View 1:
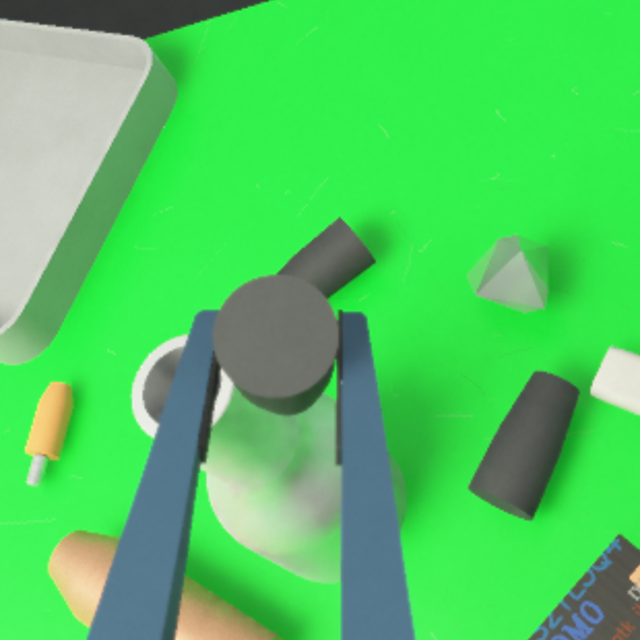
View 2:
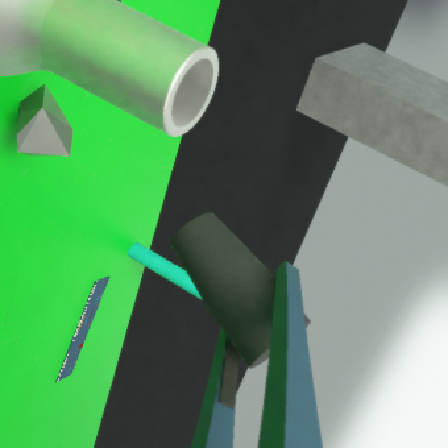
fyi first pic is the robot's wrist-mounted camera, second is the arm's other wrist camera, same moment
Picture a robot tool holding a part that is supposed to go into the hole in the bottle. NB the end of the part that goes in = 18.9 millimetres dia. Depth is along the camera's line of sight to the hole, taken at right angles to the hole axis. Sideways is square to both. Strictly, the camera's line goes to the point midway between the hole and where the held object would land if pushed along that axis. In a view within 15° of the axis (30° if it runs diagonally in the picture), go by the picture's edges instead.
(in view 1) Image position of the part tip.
[287, 378]

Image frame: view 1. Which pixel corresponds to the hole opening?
[181, 386]

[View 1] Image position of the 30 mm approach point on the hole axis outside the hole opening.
[114, 333]

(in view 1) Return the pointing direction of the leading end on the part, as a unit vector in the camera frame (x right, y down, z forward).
[0.02, 0.28, 0.96]

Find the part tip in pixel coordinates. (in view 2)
[192, 230]

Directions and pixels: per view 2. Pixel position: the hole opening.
[193, 93]

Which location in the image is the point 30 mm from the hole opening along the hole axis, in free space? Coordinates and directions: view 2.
[290, 143]

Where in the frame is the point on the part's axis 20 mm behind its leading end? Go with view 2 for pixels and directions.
[236, 287]

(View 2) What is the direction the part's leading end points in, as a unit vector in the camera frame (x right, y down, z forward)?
[-0.61, -0.77, 0.21]

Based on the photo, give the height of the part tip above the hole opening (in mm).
16

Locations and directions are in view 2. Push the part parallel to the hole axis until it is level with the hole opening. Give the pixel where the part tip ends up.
[144, 203]

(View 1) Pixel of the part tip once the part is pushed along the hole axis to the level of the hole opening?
[314, 406]

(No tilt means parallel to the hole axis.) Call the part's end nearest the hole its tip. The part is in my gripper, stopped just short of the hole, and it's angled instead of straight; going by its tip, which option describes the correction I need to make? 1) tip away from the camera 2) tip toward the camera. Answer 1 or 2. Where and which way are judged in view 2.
2

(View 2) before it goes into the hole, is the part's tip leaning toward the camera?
no

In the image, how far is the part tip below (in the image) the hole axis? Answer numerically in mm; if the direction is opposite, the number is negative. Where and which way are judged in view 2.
+32

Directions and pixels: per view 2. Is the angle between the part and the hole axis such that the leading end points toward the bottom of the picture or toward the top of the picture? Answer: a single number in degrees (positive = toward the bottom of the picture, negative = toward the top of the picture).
-21

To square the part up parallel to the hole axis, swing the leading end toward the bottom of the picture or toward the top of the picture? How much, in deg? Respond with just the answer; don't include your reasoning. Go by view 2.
21 degrees down

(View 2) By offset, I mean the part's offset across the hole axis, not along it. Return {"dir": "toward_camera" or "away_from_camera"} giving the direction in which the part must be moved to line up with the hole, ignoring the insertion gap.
{"dir": "toward_camera"}

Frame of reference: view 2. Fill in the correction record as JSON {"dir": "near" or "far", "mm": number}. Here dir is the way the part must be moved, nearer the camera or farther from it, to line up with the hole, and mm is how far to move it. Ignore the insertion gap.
{"dir": "near", "mm": 5}
